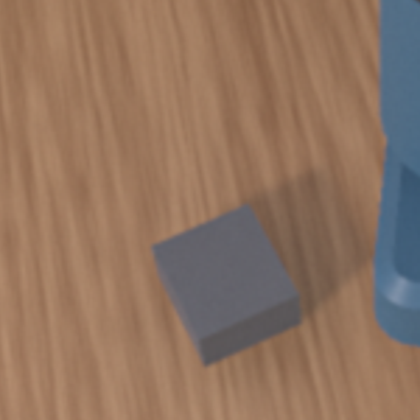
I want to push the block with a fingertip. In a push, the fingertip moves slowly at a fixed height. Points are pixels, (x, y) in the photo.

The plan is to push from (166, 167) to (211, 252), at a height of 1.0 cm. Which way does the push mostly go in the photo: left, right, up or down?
down

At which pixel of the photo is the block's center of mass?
(226, 285)

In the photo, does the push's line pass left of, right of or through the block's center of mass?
Through it

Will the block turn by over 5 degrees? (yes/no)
no
